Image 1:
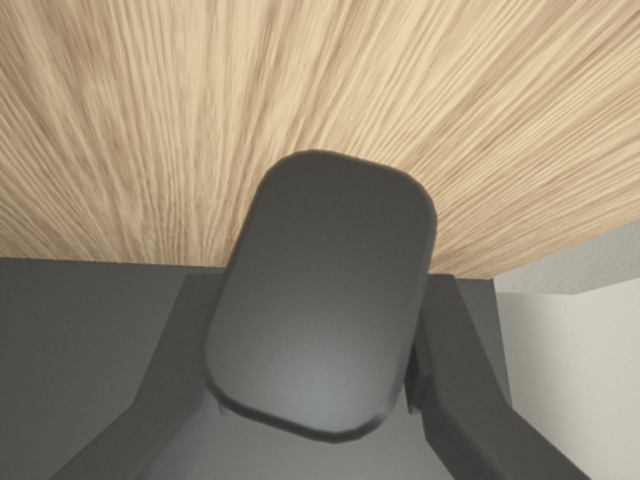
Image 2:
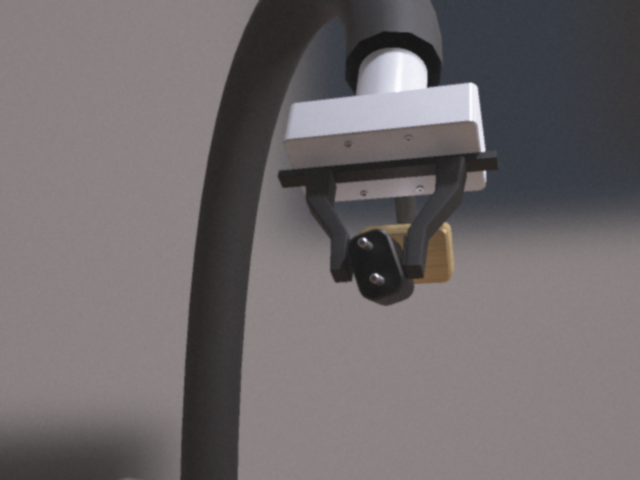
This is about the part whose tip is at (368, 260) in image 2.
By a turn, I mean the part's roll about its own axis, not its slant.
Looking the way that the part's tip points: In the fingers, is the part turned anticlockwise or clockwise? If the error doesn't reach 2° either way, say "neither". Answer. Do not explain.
Clockwise
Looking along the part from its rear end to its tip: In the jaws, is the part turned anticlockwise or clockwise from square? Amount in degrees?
17° clockwise
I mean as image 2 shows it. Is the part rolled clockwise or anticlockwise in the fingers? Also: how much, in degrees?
17° anticlockwise
